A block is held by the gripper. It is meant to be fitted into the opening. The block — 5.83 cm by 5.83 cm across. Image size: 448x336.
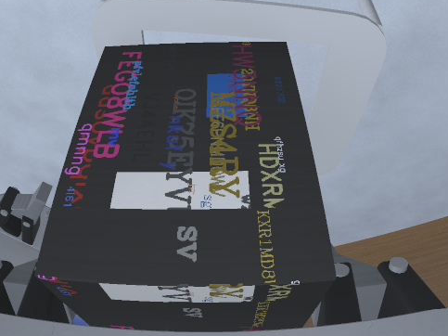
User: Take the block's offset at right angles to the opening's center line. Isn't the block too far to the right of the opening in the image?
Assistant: No
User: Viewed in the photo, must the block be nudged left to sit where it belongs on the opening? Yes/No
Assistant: No
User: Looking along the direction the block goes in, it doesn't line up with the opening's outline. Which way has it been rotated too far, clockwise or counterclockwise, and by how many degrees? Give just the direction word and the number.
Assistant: counterclockwise 2.7
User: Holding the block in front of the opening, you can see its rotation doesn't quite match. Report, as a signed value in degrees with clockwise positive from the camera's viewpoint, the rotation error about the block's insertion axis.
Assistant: -2.7 degrees
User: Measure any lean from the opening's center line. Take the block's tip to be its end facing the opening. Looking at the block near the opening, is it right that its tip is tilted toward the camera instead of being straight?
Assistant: No
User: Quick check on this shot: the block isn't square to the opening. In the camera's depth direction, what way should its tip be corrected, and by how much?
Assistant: Toward the camera, 3.3°
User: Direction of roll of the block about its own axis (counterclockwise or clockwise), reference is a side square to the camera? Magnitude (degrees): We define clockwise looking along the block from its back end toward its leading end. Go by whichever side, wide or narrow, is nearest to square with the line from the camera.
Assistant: Counterclockwise, 4.9 degrees
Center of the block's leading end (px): [198, 109]
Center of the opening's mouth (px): [230, 103]
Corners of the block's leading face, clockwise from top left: [105, 46], [286, 41], [271, 158], [134, 160]
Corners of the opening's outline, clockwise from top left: [141, 30], [330, 46], [297, 160], [157, 147]
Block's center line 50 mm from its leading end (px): [194, 231]
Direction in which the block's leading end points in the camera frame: [-0.01, -0.72, 0.69]
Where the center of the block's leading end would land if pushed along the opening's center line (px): [200, 100]
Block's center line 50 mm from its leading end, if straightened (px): [177, 234]
